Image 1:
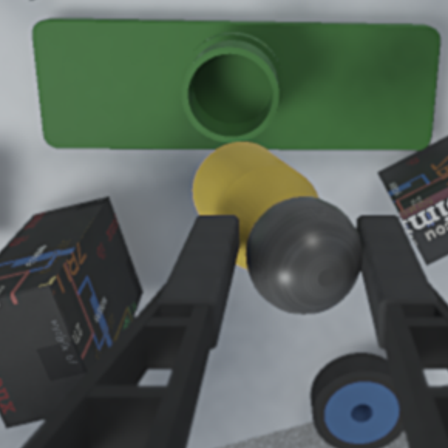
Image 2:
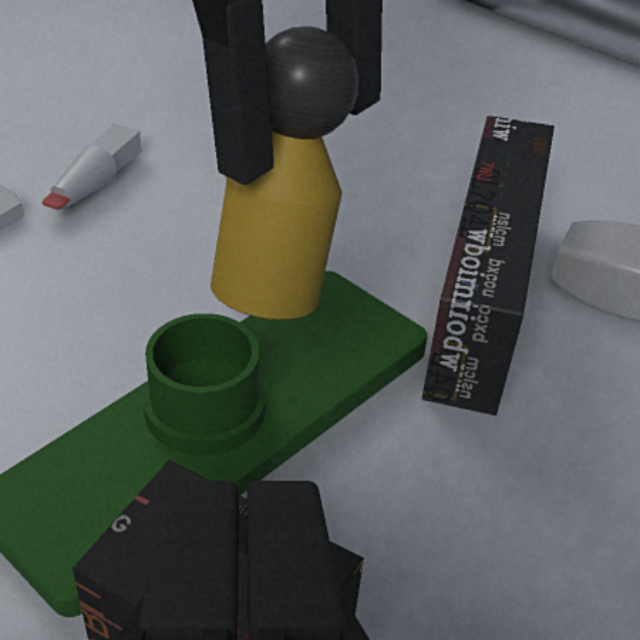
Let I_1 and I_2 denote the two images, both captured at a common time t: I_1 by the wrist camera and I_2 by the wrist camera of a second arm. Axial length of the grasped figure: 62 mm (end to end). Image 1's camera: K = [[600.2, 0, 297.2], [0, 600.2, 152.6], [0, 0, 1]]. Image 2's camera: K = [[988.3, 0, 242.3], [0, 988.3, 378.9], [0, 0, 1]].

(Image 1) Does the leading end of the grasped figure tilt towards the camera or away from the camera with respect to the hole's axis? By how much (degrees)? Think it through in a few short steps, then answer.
Leading end at [239, 187]
50 mm back along its center line: [302, 253]
If it were straight, that would be at [229, 277]
The difference has a component of 28.8 px towards the camera
At about 4.49 px/mm, that's 28.8 / 4.49 = 6.4 mm
Its rear end leans asin(6.4 / 50) = 7° that way, so its leading end points away from the camera
So: away, 7°

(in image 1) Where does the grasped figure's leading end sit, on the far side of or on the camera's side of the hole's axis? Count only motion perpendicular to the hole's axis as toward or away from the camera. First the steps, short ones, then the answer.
Image 1: leading end at [239, 187], hole at [230, 96]
Image 2: leading end at [264, 294], hole at [202, 351]
Let g be the gap along the axis, d the offset away from image 1's camera, and s the offset to the right in image 1
s ≈ 7.0 mm
In image 1 it looks 24.1 mm out along the axis: 0.22 g + 0.97 d - 0.08 s = 24.1
In image 2 it looks 12.9 mm out along the axis: 0.72 g - 0.6 d + 0.35 s = 12.9
Solving: g = 30.0 mm, d = 18.6 mm
So: far side

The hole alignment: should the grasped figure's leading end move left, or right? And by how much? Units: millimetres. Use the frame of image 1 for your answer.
left, 7.0 mm
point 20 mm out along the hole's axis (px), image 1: [226, 111]
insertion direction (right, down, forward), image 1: [-0.05, -0.30, 0.95]
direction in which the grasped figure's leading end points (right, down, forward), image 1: [-0.35, -0.21, 0.91]
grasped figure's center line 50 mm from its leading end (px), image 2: [302, 86]
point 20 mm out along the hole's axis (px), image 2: [199, 295]
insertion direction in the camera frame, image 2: [0.00, 0.70, 0.72]
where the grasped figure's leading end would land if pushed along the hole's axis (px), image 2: [262, 381]
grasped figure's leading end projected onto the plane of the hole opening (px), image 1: [242, 154]

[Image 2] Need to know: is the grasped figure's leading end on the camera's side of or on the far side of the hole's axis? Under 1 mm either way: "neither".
camera's side

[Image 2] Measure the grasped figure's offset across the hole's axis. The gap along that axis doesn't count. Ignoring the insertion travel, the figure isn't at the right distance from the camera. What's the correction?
Move it farther from the camera.
